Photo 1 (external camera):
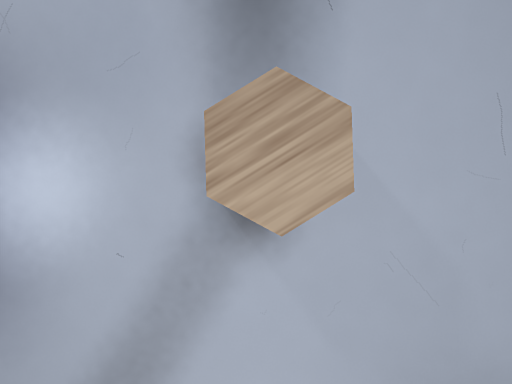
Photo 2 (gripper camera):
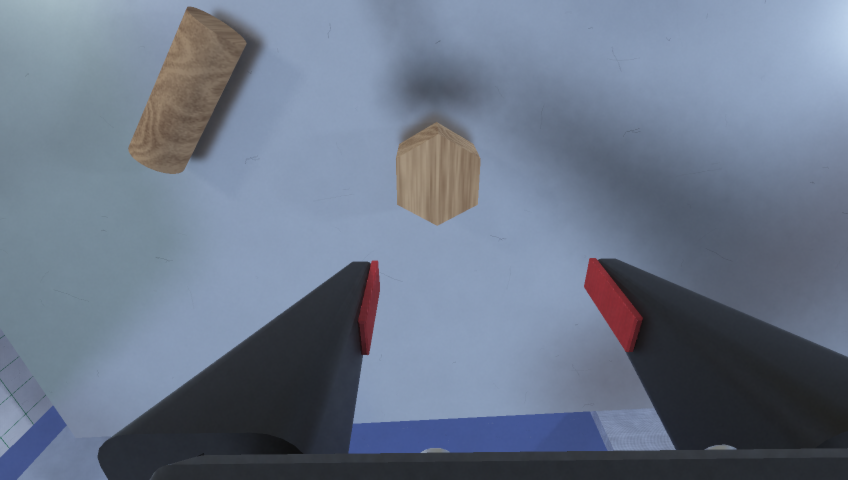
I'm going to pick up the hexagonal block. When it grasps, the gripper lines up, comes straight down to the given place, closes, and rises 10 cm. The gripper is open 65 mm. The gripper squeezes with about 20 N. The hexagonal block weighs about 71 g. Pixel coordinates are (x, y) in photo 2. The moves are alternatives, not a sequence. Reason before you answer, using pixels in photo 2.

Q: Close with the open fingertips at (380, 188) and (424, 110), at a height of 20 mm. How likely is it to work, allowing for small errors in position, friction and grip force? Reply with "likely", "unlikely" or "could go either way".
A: Way in: clear.
The fingers overlap it by 22 mm from their tips.
They meet a corner or a slope.
That's too steep for friction to hold.
Answer: unlikely

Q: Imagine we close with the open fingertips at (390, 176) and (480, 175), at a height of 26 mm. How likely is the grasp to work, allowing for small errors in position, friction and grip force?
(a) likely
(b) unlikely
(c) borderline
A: Way in: clear.
The fingers overlap it by 17 mm from their tips.
Width at the pads: 56 mm
Once gripped, the pads press on it head-on.
Weight: about 71 g
Center of mass: (436, 173), 1 mm horizontally from the middle of where it's gripped
The pads can hold that.
Answer: a

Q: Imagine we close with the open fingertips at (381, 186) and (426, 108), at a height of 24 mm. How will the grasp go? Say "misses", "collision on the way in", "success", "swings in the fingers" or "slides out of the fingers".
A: Way in: clear.
The fingers overlap it by 18 mm from their tips.
They meet a corner or a slope.
That's too steep for friction to hold.
Answer: slides out of the fingers

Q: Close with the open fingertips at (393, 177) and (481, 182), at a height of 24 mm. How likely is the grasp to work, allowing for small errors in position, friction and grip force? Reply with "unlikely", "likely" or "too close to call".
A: Way in: clear.
The fingers overlap it by 18 mm from their tips.
Width at the pads: 57 mm
Once gripped, the pads press on it head-on.
Weight: about 71 g
Center of mass: (436, 173), 4 mm horizontally from the middle of where it's gripped
The pads can hold that.
Answer: likely

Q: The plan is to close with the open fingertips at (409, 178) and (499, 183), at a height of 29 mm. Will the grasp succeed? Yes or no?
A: Way in: a finger hits the hexagonal block at (406, 177).
Answer: No
